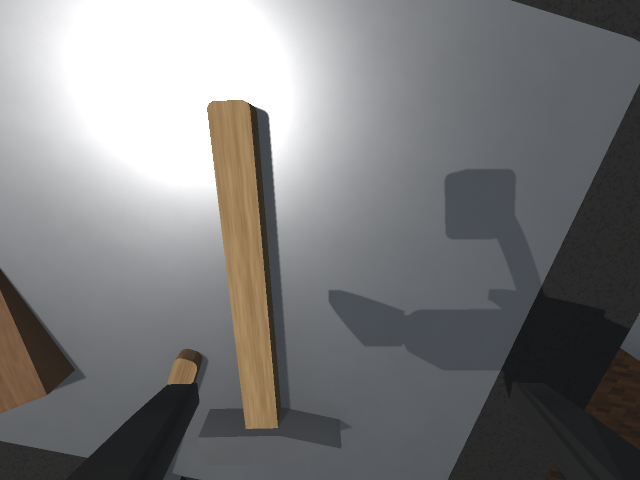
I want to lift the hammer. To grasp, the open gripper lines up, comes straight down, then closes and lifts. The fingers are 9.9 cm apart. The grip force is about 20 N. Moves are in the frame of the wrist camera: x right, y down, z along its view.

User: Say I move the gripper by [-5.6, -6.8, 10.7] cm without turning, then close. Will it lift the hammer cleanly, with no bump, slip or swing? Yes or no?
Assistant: No

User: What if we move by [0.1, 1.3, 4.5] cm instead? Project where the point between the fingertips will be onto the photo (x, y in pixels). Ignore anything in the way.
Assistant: [345, 373]

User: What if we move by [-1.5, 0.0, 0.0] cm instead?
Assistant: [305, 391]

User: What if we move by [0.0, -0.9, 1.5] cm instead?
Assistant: [349, 349]

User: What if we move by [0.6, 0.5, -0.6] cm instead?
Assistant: [377, 415]
